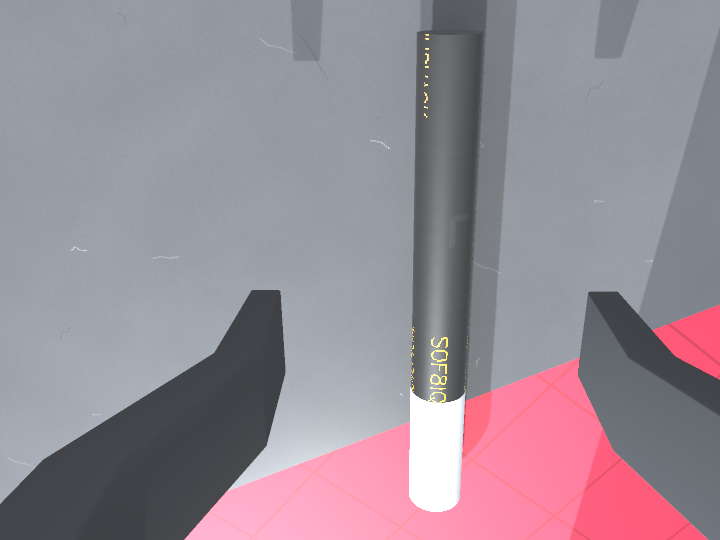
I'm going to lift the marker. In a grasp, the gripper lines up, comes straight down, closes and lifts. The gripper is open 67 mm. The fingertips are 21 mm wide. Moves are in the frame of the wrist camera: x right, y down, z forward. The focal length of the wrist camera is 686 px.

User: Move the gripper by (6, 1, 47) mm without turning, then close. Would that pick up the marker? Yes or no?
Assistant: Yes

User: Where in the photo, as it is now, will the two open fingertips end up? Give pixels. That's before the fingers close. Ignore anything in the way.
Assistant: (319, 323) and (549, 324)
